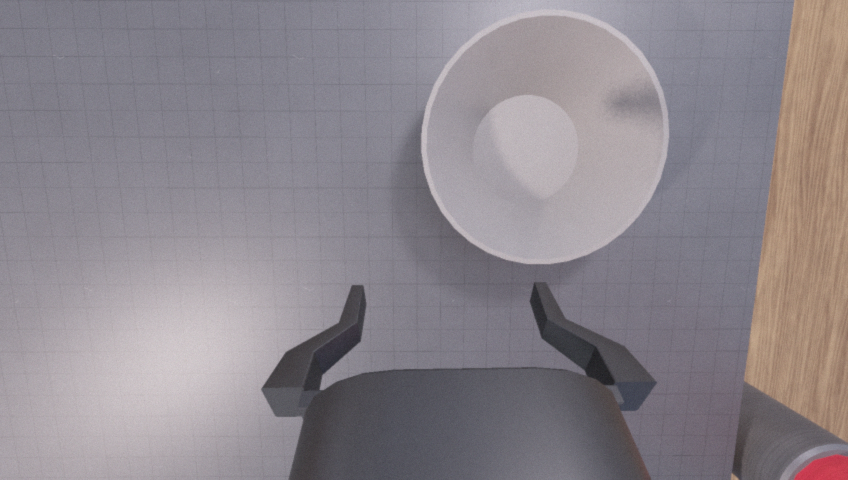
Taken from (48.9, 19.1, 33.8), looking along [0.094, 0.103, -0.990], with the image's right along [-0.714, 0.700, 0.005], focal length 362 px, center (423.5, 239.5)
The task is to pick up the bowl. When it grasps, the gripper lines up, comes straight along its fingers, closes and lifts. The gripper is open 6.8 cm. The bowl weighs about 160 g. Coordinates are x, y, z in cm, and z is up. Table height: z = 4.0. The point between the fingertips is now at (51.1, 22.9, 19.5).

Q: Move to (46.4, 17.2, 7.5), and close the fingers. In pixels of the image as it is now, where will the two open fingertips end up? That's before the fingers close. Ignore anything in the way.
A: (380, 145) and (476, 143)

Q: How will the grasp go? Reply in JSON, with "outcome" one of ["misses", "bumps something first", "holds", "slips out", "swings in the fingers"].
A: {"outcome": "swings in the fingers"}
